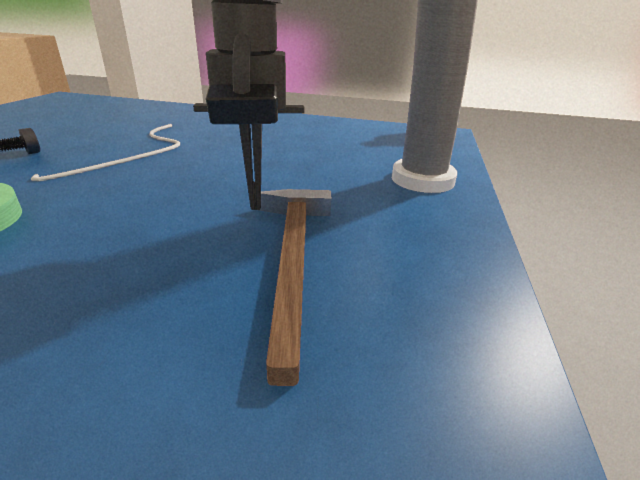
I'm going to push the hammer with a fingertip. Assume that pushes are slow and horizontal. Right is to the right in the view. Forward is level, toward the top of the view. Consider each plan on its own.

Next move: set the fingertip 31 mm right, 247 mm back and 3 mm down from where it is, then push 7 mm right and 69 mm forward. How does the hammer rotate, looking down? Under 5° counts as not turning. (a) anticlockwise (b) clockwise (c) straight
c

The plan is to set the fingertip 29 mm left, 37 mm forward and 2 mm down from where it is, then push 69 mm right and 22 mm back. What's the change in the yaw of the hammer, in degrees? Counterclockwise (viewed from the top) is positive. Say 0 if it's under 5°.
0

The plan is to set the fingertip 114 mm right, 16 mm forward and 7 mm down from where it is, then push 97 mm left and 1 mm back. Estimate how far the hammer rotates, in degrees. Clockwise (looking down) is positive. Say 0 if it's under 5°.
-13

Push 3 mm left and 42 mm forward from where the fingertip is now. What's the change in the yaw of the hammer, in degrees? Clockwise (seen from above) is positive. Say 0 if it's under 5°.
13

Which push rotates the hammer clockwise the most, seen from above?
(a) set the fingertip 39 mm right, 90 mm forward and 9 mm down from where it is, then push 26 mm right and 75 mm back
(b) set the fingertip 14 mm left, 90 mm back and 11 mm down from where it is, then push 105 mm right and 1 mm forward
(a)

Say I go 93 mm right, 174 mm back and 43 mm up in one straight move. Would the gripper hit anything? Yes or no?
No
